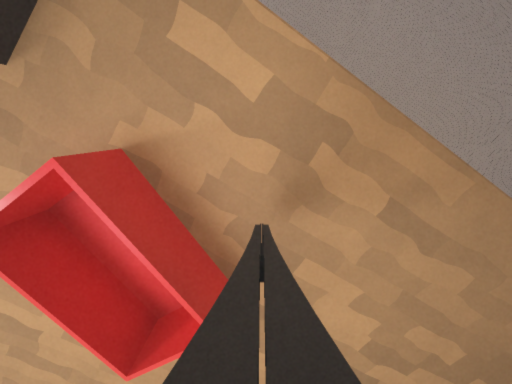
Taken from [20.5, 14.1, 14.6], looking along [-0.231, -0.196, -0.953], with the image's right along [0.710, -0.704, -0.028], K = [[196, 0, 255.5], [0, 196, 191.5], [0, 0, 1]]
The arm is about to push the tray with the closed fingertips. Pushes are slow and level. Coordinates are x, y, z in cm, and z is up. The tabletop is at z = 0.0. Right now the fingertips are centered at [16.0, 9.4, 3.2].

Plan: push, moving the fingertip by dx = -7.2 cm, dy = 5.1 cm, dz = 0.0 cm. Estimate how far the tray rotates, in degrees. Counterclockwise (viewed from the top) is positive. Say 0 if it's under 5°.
7
